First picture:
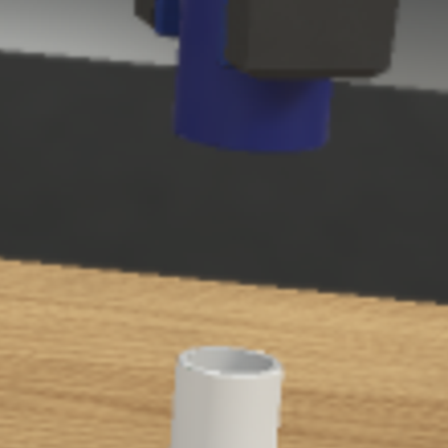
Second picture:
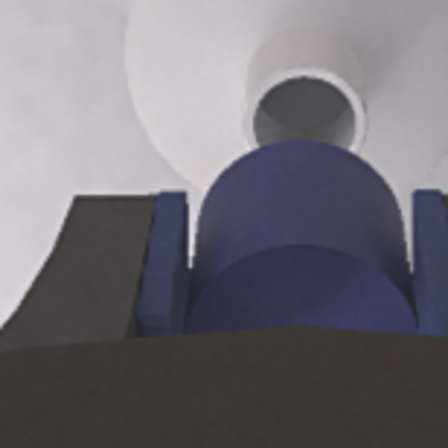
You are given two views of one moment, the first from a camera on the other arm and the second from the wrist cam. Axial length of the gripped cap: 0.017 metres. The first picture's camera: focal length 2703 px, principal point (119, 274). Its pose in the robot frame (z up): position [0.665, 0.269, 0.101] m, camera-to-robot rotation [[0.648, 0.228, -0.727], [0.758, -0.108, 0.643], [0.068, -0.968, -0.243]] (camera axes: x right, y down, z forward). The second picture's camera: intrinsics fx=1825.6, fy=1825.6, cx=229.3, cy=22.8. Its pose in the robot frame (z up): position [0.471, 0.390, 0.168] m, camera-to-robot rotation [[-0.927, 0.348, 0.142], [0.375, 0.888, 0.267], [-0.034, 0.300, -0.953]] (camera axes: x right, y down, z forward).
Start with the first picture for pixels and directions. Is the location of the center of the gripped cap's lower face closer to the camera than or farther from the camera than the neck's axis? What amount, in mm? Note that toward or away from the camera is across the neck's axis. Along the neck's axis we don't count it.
0.4 mm closer
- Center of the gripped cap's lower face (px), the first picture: (249, 137)
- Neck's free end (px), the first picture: (230, 360)
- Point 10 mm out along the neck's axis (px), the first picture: (238, 257)
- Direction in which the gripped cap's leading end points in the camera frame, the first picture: [-0.07, 0.97, 0.24]
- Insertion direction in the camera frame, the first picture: [-0.07, 0.97, 0.24]
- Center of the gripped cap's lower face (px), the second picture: (300, 235)
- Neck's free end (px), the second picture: (304, 125)
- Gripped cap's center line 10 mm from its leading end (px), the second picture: (300, 300)
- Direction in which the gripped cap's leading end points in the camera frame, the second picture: [0.03, -0.30, 0.95]
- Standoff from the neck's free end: 21.4 mm
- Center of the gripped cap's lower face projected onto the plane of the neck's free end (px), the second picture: (299, 124)
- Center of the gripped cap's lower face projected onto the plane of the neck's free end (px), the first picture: (231, 362)

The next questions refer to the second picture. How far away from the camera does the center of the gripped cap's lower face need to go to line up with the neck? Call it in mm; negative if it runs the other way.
0.1
